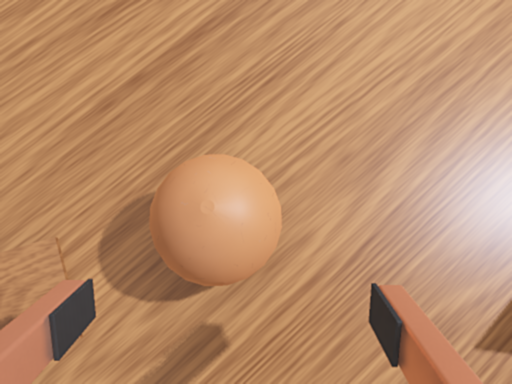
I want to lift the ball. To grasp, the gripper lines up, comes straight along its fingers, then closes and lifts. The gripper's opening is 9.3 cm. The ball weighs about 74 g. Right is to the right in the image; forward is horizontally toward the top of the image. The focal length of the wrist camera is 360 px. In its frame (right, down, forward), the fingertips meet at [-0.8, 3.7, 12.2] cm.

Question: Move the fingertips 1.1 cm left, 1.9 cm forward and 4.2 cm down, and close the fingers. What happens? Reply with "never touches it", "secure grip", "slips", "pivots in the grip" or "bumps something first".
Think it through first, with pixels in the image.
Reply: Open fingertips: [117, 250] and [316, 253]
Their height above the table: 3.2 cm
Way in: clear.
The fingers overlap it by 2.3 cm from their tips.
Width at the pads: 5.6 cm
Once gripped, the pads press on it about 20° from head-on.
Weight: about 74 g
Center of mass: [216, 219]
The pads can hold that.
Answer: secure grip

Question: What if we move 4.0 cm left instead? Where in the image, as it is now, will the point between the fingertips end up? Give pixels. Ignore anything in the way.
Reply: [113, 298]

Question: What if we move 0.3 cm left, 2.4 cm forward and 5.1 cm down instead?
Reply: [233, 243]
